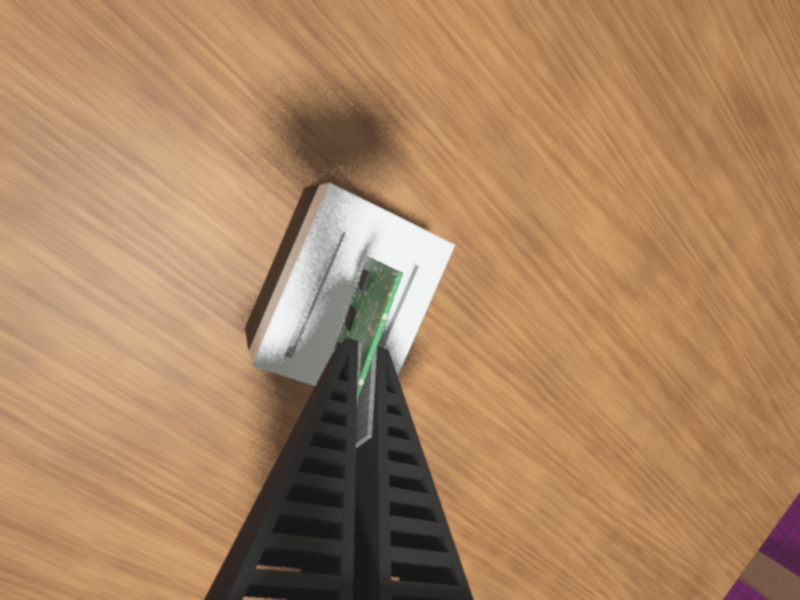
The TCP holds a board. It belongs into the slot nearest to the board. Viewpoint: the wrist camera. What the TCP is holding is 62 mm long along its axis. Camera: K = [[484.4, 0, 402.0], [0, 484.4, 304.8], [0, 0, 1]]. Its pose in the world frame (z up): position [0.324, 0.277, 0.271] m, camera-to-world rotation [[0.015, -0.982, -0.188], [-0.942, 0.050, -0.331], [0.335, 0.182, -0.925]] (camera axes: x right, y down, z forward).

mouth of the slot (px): [315, 294]
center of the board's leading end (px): [344, 325]
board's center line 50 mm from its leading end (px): [358, 361]
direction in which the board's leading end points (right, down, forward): [-0.20, -0.16, 0.97]
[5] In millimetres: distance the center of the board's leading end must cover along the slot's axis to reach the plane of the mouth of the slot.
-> Can't tell exactly when looking along the axis: roughly 7 to 28 mm. A side view would help.
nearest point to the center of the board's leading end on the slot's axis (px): [325, 304]
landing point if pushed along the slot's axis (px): [332, 313]
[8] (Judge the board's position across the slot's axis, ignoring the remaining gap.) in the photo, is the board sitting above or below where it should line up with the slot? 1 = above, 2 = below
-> 2
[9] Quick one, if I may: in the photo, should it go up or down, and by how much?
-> Up, 8.6 mm
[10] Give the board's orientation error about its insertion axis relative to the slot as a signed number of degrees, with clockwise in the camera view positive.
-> -4.2°
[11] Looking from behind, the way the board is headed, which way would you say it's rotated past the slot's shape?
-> Counterclockwise.
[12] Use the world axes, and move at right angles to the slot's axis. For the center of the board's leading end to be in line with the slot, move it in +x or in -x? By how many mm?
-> +x, 8.5 mm
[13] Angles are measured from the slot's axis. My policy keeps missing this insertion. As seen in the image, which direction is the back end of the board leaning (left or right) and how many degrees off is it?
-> Left, 8.0 degrees
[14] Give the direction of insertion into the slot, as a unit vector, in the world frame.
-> [0.00, 0.00, -1.00]
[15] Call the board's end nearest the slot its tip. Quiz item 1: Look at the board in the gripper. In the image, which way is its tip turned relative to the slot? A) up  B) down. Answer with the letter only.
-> B
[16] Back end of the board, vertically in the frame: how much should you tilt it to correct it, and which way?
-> 1.5°, down
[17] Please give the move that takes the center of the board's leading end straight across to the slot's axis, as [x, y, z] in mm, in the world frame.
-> [8.5, 7.0, 0.0]
